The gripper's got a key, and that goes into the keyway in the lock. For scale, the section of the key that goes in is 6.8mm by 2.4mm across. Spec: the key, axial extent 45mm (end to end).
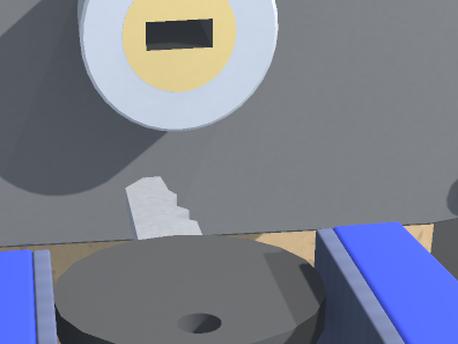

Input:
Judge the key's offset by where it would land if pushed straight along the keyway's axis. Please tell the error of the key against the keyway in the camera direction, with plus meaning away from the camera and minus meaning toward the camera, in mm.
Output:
+15.7 mm
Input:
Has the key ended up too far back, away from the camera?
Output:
Yes
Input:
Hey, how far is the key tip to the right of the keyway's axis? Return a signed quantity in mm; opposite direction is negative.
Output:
-7.8
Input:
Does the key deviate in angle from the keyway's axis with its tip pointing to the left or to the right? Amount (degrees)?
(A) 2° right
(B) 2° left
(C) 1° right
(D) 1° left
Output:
B
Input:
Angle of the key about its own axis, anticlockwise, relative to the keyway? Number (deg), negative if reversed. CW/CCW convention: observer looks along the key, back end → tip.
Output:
1
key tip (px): [151, 186]
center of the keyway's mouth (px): [179, 34]
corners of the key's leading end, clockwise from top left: [143, 177], [160, 176], [160, 195], [143, 197]
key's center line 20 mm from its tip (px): [172, 253]
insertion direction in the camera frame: [-0.03, -0.52, 0.86]
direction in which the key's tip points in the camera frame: [-0.06, -0.51, 0.86]
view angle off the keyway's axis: 14°
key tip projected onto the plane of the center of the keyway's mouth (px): [151, 183]
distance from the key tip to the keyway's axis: 17.5 mm
